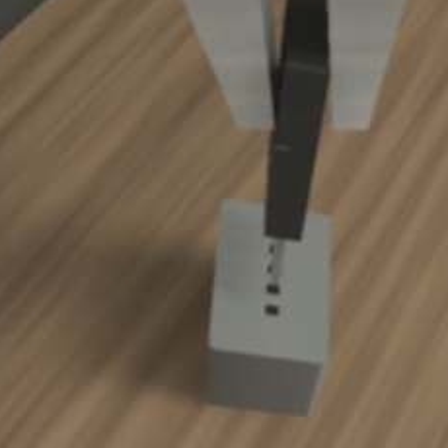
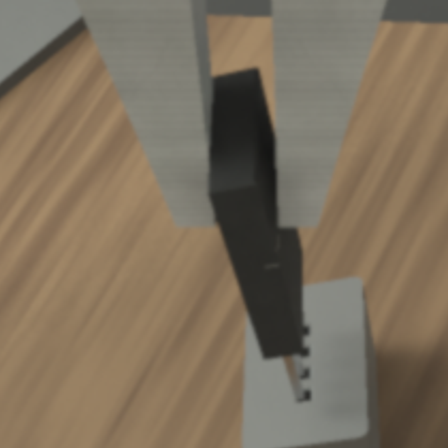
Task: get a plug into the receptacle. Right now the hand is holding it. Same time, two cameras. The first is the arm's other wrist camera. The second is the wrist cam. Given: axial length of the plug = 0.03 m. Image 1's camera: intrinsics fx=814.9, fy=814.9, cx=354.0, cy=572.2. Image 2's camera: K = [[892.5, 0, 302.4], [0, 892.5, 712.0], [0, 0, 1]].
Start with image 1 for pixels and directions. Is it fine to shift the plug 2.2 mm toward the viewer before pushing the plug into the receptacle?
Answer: No. Swing the plug's back end 2° toward the viewer, pivoting on its bottom. Then make that move, and slide it straight in.
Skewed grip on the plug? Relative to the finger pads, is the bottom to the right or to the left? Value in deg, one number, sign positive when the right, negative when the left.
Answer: -11
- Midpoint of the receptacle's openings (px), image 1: (273, 278)
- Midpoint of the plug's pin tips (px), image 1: (276, 251)
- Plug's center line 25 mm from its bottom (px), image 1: (302, 66)
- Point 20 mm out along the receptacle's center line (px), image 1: (294, 150)
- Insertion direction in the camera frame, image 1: [-0.21, 0.39, 0.90]
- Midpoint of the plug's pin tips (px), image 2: (299, 360)
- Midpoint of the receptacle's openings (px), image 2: (303, 361)
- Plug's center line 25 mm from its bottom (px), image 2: (246, 173)
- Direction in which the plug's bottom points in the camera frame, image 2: [0.20, 0.35, 0.92]
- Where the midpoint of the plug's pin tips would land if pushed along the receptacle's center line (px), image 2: (304, 375)
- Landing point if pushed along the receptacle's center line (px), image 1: (273, 265)
